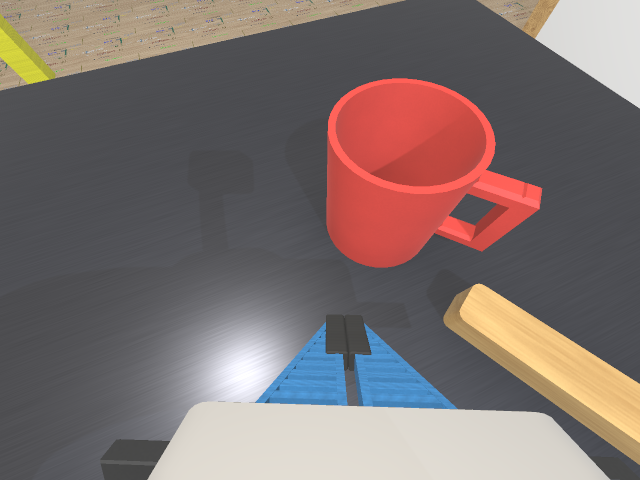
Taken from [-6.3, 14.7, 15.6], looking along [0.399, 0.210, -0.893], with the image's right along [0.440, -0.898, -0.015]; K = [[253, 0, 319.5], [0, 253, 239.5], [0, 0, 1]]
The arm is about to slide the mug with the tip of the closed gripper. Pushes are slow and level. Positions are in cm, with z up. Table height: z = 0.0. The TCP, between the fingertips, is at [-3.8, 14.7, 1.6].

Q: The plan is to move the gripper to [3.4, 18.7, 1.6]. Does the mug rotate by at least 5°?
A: Yes

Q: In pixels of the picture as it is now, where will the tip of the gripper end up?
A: [332, 195]

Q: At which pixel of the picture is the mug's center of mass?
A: [396, 195]
